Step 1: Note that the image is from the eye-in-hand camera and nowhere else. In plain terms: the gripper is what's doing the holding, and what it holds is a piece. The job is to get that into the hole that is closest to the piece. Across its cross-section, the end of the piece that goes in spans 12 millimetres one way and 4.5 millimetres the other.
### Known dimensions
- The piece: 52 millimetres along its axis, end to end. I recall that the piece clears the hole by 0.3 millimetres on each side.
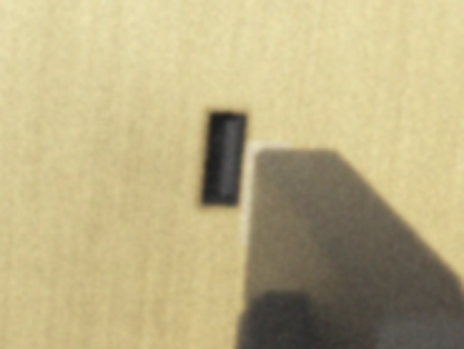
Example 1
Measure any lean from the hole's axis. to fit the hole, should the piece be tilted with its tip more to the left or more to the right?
left
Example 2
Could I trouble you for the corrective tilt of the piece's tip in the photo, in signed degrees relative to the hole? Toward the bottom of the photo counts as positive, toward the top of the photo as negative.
+3°
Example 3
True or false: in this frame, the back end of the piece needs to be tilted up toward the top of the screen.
True
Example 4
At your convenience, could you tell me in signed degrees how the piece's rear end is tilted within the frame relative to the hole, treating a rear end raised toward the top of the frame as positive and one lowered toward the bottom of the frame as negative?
-3°
